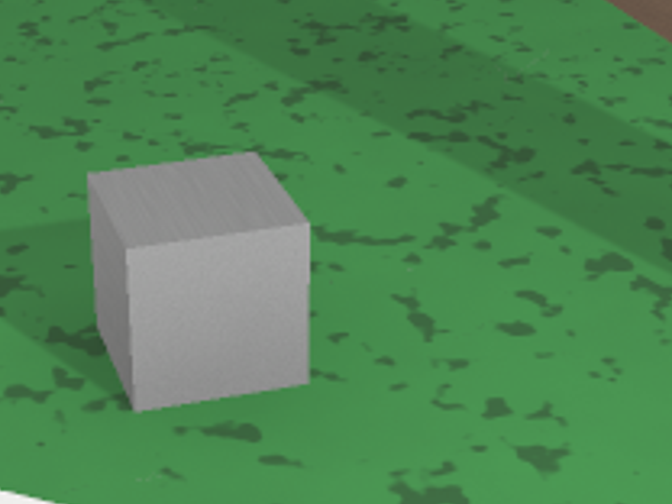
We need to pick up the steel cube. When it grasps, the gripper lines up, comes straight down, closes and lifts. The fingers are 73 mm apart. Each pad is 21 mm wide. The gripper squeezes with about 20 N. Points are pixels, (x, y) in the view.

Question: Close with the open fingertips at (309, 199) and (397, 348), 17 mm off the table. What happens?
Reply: The fingers miss it, and close on air.
